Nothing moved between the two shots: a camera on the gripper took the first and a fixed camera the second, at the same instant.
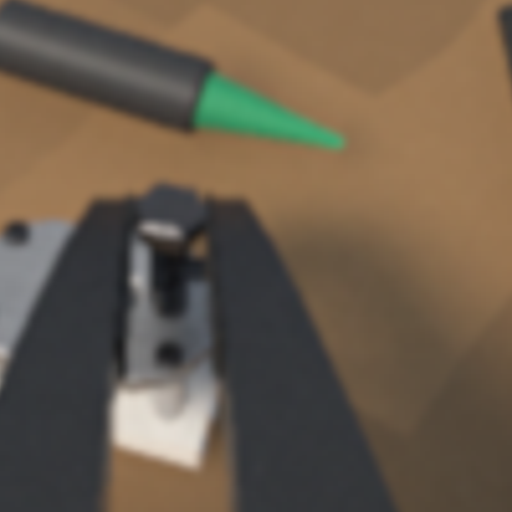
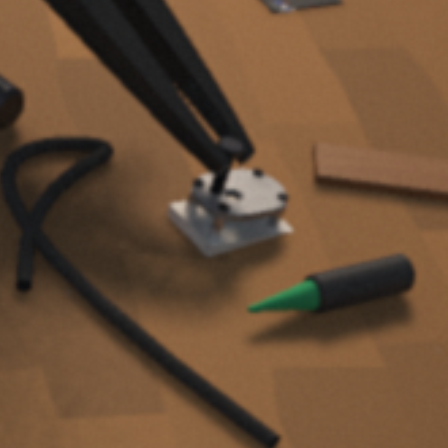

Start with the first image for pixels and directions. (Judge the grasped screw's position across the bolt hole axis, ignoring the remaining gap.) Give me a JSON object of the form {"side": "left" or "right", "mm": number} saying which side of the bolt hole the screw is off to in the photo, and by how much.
{"side": "right", "mm": 7.4}
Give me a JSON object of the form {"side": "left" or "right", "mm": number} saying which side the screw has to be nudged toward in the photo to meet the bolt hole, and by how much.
{"side": "left", "mm": 7.4}
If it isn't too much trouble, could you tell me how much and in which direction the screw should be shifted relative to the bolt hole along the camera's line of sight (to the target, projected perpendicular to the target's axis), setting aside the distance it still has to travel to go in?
3.8 mm away from the camera
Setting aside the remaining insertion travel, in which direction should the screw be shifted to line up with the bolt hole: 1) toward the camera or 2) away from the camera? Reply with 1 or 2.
2
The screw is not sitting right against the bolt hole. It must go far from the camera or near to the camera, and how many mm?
Far from the camera, by 3.8 mm.
